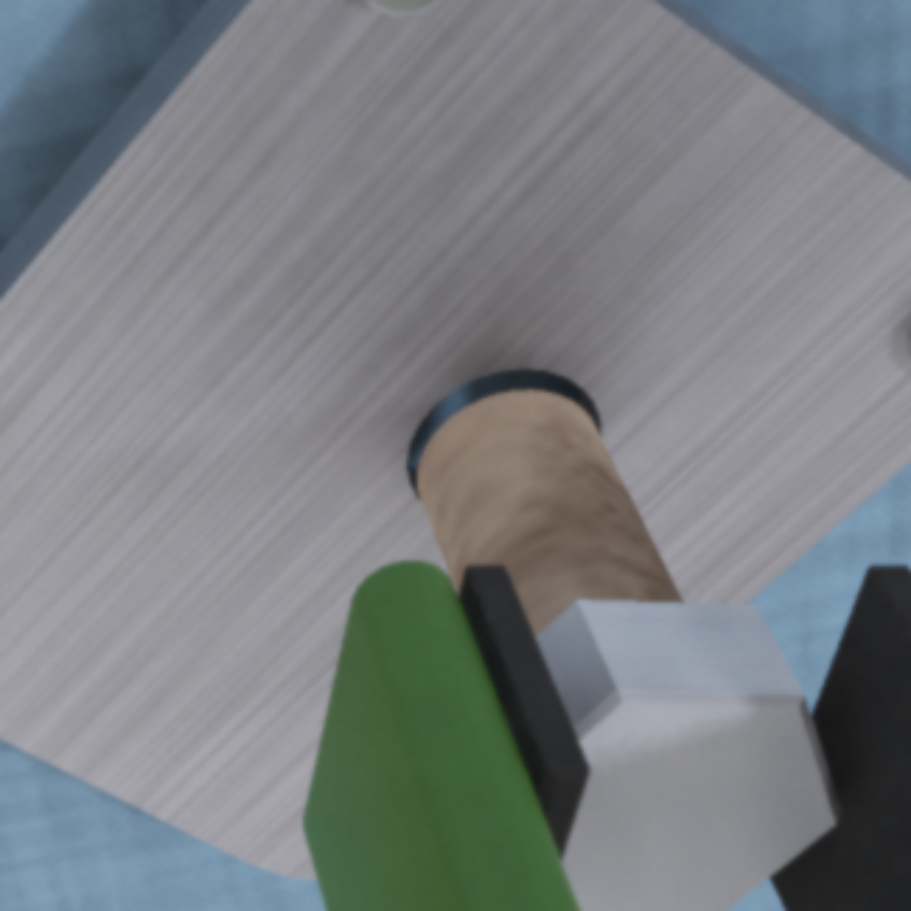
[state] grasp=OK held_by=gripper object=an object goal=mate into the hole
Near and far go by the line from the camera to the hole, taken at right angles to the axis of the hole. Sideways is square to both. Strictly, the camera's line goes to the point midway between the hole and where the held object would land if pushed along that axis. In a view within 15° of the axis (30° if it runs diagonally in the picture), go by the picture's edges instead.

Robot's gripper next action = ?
It's lined up and straight, so guide it straight in.

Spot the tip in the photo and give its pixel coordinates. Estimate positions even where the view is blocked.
(502, 452)

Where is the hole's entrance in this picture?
(503, 449)

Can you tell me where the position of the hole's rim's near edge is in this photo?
(472, 380)

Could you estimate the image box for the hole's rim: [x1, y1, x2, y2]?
[407, 369, 601, 526]

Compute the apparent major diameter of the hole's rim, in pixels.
201 px

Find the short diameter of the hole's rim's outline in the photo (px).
148 px

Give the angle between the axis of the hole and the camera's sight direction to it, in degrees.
39°

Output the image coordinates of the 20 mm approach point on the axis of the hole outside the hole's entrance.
(590, 643)

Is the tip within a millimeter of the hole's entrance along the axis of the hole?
yes

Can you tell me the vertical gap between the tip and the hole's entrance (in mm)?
0.2 mm

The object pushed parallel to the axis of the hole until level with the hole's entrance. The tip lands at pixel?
(501, 451)

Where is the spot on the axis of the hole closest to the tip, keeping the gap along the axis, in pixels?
(504, 451)

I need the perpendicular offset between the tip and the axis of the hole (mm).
0.2 mm
